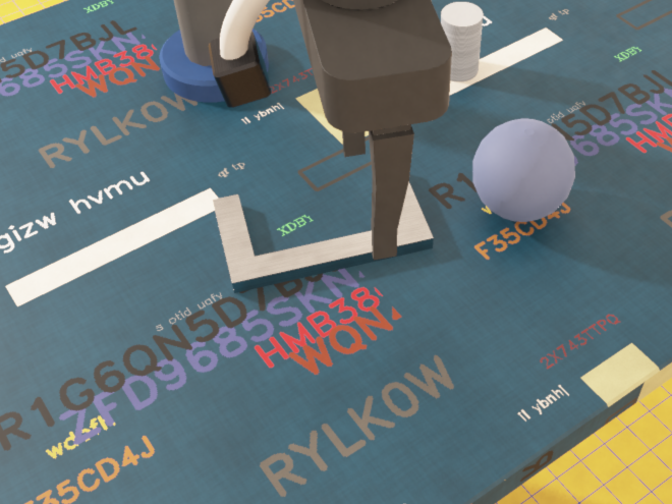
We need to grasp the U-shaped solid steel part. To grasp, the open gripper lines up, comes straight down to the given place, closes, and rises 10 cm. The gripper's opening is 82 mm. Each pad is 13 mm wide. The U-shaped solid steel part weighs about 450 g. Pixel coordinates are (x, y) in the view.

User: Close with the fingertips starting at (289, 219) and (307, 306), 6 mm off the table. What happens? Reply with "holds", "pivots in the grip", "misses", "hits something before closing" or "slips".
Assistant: holds
